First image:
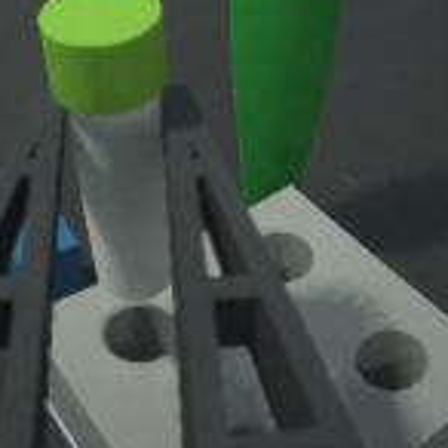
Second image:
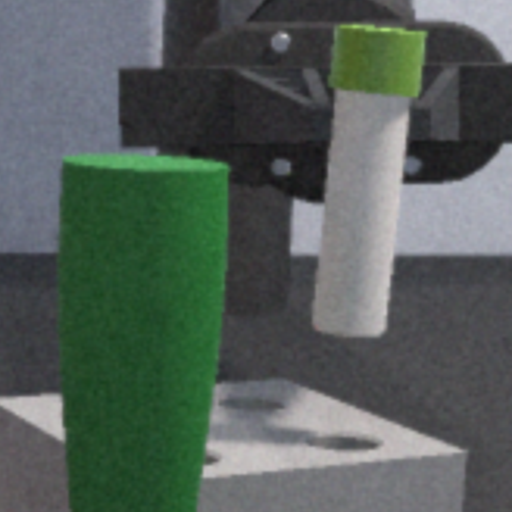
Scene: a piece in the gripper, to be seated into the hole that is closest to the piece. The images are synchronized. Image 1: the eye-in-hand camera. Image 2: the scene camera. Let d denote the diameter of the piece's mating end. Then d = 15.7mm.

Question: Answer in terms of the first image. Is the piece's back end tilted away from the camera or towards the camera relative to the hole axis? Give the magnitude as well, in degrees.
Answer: 1° away
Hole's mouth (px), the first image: (141, 330)
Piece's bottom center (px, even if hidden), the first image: (137, 273)
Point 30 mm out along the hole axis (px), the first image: (135, 253)
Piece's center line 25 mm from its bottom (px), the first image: (125, 191)
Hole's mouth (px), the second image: (341, 440)
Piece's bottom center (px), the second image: (347, 330)
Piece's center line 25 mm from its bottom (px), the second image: (360, 215)
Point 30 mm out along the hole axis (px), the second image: (350, 304)
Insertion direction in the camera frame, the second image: [-0.05, 0.98, 0.21]
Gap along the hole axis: 24.2 mm
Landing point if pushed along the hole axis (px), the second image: (341, 439)
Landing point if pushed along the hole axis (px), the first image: (141, 334)
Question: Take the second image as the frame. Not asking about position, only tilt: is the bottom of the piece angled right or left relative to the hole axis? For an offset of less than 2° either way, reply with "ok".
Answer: Left
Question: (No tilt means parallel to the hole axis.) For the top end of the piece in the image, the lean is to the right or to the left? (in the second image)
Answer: right
